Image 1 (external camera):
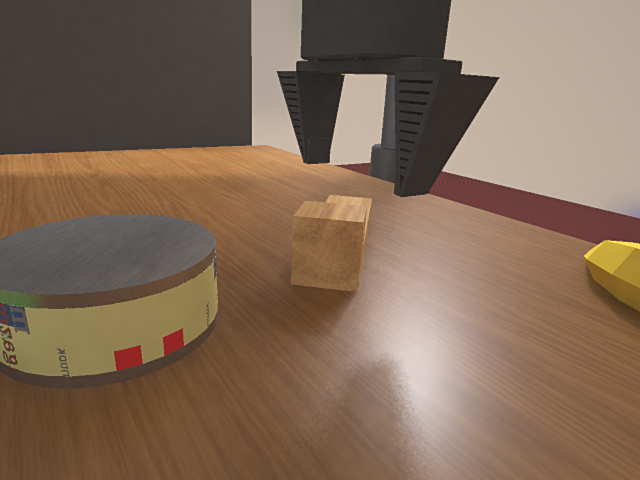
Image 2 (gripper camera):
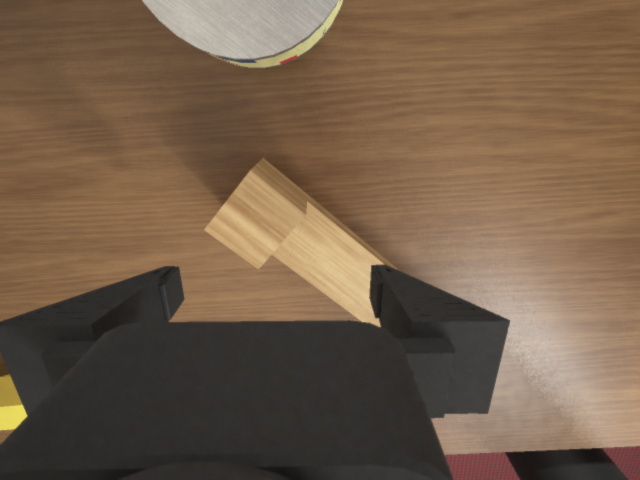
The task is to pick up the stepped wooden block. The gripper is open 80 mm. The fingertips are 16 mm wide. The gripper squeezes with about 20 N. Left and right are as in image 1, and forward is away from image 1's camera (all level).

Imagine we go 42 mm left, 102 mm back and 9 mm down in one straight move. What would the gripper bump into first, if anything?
Nothing
